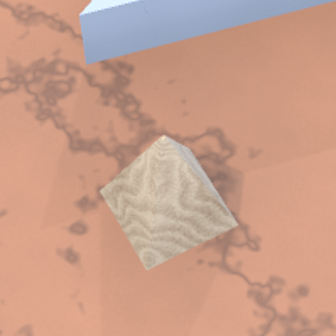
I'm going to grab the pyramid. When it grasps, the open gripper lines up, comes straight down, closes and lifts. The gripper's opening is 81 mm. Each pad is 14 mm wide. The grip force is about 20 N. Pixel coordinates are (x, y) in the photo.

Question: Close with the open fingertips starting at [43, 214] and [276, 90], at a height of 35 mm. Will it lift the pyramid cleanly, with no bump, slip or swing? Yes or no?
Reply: Yes
